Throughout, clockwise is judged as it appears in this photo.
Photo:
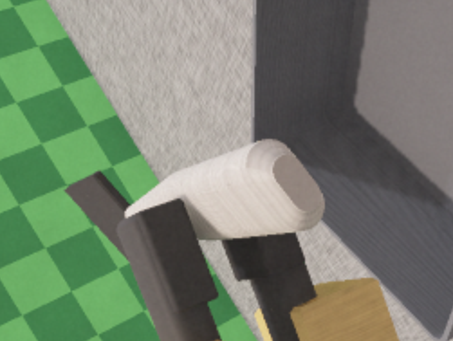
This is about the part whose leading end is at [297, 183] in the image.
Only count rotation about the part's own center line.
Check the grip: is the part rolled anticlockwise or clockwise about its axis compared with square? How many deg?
anticlockwise, 21.5°
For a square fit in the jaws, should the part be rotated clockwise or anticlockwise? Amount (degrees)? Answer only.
clockwise, 21.5°
